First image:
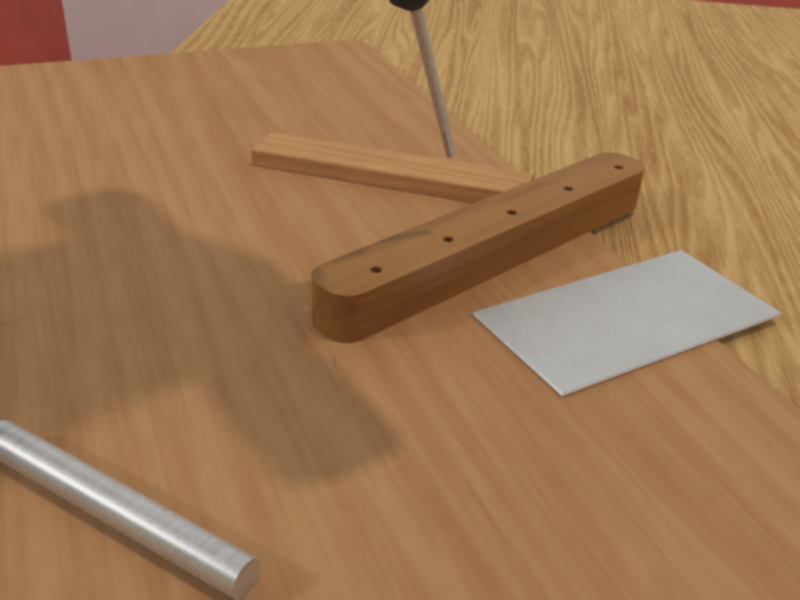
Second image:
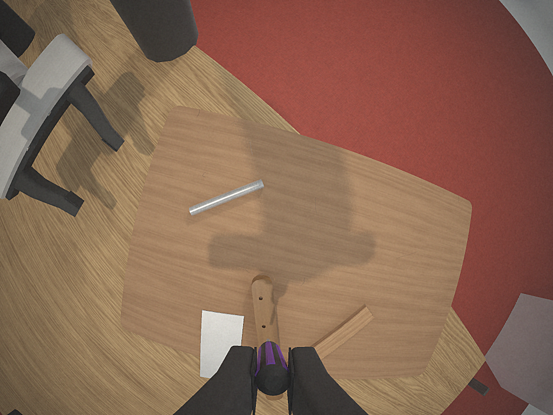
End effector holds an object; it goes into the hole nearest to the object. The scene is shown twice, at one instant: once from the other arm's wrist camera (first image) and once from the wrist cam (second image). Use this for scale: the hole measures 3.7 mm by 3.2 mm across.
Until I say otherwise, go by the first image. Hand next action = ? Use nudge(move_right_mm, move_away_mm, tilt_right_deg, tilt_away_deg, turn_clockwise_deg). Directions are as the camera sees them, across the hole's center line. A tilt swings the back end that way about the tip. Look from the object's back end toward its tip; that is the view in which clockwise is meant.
nudge(1.4, -2.0, 14, 16, -6)

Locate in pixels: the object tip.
(451, 154)

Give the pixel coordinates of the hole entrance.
(448, 239)

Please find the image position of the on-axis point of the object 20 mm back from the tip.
(437, 97)

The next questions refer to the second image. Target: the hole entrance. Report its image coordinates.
(263, 326)

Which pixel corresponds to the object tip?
(268, 340)

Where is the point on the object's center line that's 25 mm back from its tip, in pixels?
(268, 344)

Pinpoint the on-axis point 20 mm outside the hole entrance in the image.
(264, 336)

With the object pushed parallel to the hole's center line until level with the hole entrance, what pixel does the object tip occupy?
(266, 326)

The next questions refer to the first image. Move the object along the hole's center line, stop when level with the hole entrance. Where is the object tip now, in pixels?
(444, 235)
